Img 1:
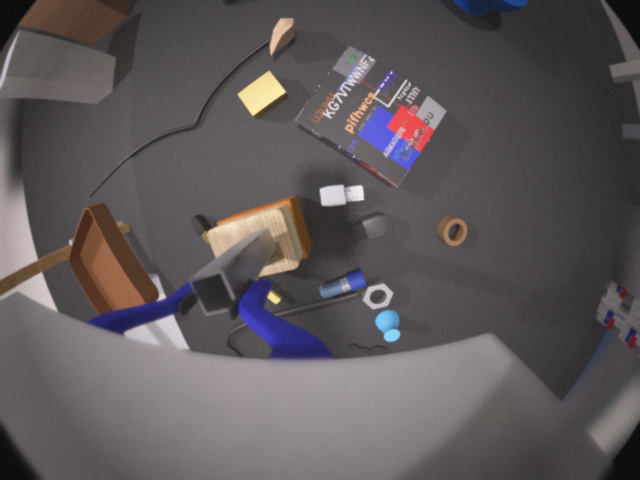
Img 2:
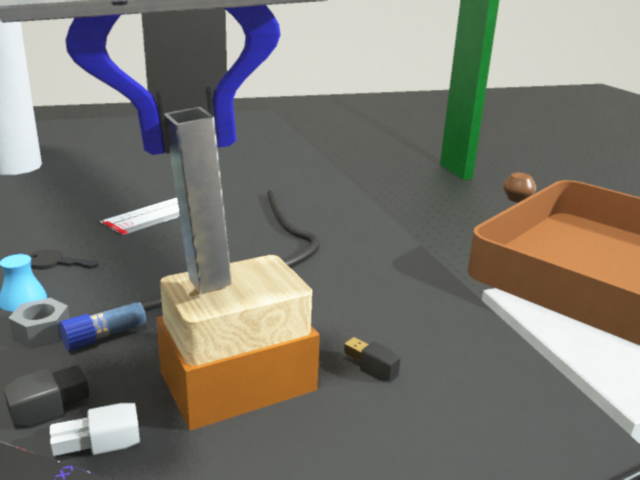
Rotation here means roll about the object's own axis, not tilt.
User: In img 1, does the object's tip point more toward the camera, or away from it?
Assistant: Away
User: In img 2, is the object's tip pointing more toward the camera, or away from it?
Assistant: Away
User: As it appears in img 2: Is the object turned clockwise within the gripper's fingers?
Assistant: No
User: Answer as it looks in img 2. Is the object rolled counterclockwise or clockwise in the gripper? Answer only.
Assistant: Counterclockwise
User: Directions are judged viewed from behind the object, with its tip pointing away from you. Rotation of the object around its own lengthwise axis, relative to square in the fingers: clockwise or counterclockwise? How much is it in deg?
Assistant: Counterclockwise, 16 deg
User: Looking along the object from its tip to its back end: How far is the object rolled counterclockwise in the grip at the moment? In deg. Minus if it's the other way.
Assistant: -16
